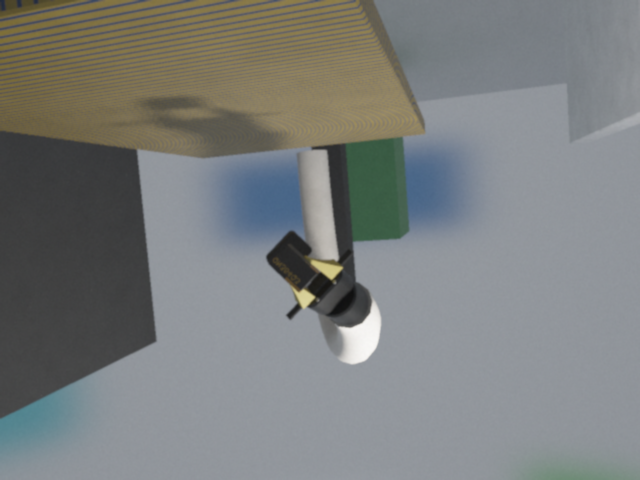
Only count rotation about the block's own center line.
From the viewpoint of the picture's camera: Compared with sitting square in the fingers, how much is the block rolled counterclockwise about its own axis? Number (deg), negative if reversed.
0
